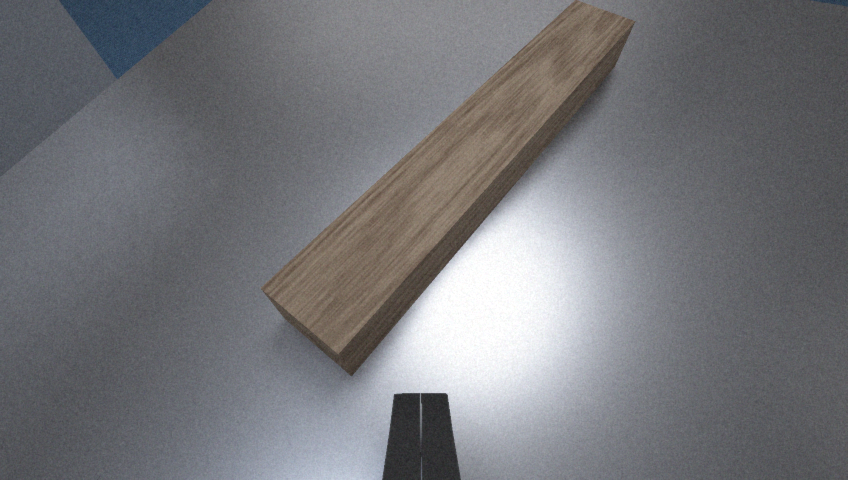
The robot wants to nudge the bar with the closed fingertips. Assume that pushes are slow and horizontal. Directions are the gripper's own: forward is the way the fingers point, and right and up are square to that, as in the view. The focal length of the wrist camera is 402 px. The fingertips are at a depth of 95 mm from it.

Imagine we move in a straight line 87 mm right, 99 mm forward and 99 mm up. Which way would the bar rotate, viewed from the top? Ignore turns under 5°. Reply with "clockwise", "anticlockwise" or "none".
none
